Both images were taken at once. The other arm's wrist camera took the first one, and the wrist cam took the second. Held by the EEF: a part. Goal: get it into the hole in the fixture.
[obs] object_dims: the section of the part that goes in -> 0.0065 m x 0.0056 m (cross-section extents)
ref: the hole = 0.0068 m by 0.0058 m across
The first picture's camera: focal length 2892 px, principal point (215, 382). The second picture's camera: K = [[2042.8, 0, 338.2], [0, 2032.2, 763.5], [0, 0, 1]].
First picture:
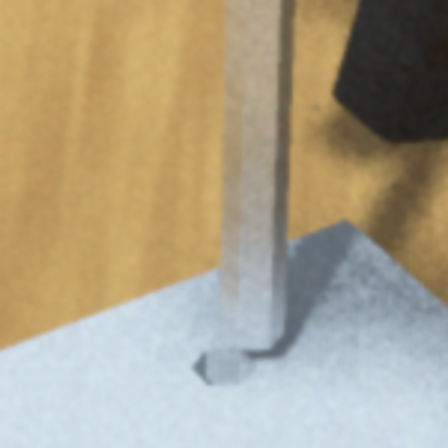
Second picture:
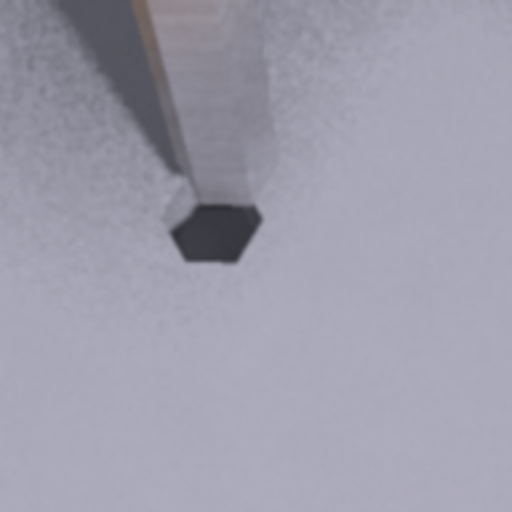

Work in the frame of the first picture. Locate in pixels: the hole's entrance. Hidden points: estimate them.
(224, 366)
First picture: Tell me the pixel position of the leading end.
(251, 336)
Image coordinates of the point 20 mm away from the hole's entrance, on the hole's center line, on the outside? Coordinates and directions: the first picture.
(225, 206)
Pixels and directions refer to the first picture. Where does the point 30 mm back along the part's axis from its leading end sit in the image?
(258, 79)
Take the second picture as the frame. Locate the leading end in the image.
(228, 163)
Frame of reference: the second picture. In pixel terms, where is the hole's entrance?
(212, 218)
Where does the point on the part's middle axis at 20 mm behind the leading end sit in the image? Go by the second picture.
(200, 33)
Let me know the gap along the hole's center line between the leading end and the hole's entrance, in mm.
4 mm
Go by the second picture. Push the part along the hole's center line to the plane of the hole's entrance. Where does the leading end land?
(231, 181)
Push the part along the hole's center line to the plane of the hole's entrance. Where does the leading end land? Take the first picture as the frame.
(251, 365)
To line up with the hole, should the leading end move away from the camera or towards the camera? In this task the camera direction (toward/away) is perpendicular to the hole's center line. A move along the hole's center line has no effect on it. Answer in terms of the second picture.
Towards
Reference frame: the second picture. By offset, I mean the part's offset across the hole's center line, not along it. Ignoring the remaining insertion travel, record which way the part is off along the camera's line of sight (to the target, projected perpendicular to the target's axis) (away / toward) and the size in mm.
Away, 2 mm
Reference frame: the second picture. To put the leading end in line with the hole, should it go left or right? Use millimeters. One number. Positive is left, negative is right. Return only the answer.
2
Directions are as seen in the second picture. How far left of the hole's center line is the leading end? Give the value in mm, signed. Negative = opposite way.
-2
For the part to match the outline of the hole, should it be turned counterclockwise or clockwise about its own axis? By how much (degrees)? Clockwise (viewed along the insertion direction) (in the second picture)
0°
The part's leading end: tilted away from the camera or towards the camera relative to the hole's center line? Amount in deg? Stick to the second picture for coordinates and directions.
Towards, 2°
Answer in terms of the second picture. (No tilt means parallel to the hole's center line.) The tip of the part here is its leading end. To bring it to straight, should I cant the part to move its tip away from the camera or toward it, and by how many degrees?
Tip away from the camera, 2°
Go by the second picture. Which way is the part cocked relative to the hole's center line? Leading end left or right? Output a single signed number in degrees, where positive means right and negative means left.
1
